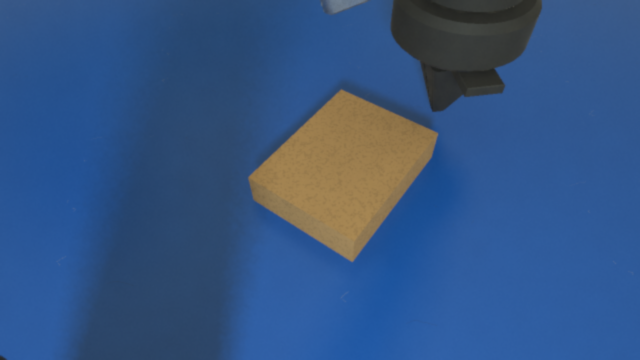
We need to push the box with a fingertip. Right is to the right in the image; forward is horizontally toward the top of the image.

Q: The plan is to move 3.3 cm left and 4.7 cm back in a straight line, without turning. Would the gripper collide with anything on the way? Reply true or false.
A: true
